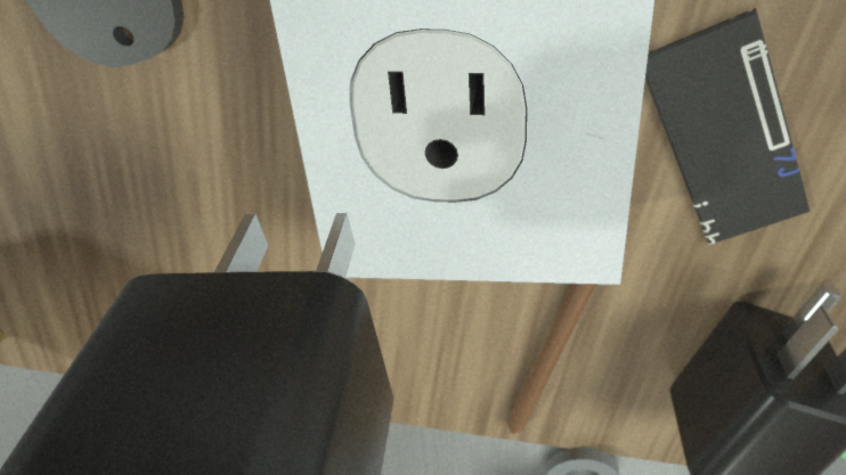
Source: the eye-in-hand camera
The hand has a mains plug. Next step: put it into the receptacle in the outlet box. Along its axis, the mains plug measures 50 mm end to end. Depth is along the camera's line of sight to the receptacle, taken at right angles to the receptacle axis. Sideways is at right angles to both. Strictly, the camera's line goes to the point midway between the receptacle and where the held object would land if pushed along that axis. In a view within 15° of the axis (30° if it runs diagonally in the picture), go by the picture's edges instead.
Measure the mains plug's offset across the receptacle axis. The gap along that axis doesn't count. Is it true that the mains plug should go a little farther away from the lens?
No
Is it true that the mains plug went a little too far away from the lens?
Yes
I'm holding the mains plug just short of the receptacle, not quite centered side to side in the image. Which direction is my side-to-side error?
Leftward.
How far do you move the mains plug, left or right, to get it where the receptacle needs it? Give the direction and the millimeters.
9.0 mm right
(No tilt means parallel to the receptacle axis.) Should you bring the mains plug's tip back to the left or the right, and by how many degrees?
The right, 7°
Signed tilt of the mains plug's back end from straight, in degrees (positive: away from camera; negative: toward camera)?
+7°
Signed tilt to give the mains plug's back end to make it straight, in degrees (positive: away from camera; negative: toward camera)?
-7°
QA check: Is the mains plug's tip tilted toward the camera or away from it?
The tip is tilted 7° toward the camera.
